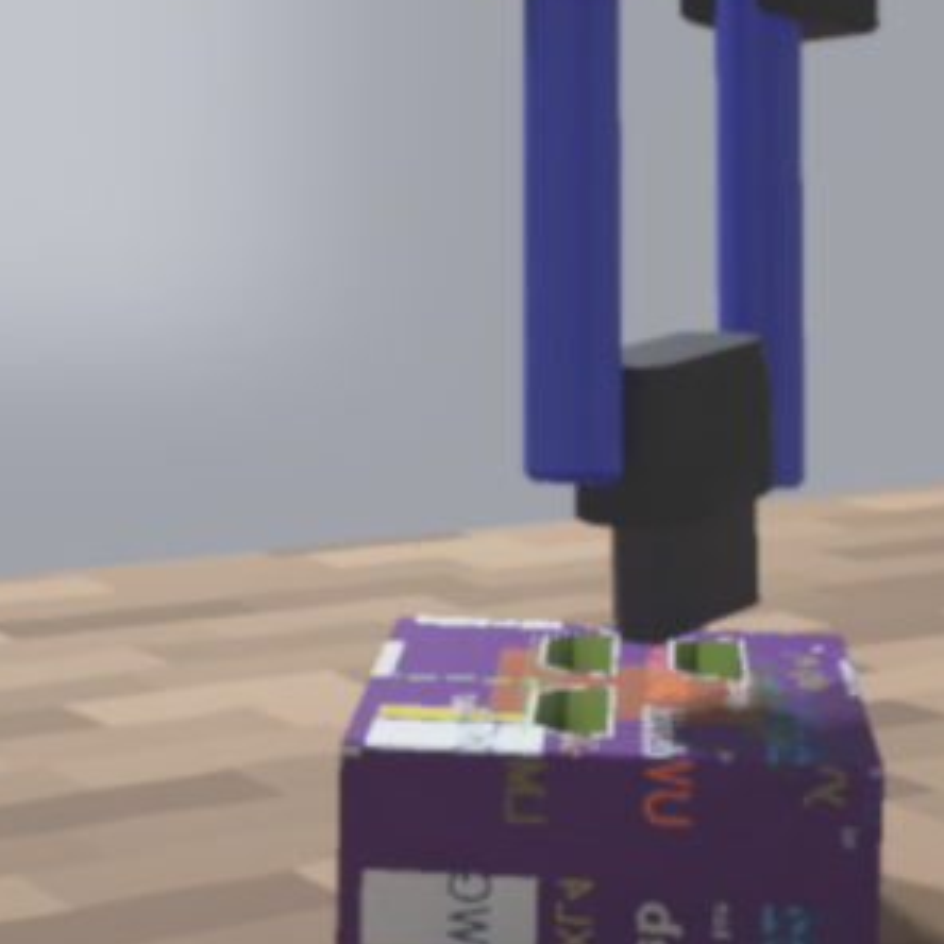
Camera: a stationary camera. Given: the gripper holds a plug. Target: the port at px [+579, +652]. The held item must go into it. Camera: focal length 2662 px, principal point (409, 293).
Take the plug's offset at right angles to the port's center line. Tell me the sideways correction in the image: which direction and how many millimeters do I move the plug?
Left, 13.0 mm

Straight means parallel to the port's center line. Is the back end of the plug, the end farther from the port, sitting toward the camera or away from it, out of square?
Toward the camera

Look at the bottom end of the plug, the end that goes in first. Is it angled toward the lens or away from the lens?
away

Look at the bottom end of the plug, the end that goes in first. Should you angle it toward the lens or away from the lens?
toward

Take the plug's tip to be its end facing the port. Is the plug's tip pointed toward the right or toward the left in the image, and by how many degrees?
Toward the right, 3.5°

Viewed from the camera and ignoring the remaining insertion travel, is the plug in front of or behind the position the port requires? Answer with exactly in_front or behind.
in_front

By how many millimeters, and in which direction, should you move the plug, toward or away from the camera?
22.6 mm away from the camera
